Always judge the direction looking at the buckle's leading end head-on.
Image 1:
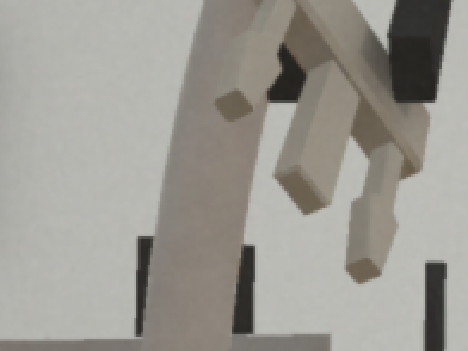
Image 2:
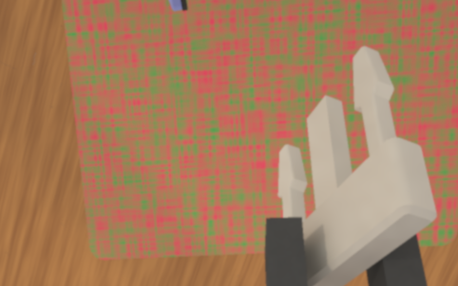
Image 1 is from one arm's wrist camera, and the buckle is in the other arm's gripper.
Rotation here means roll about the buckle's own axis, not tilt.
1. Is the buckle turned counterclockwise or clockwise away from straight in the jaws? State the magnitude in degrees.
Counterclockwise, 27°
